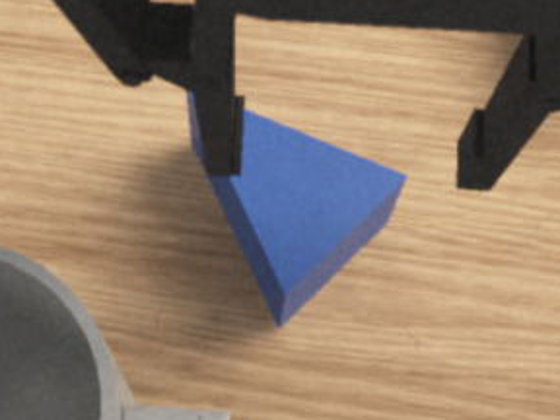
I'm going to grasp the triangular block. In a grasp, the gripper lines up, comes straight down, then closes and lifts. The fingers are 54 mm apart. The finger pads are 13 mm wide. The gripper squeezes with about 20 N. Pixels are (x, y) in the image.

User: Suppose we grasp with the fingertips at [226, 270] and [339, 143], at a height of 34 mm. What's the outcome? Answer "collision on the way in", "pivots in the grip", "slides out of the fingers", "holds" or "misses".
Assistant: holds
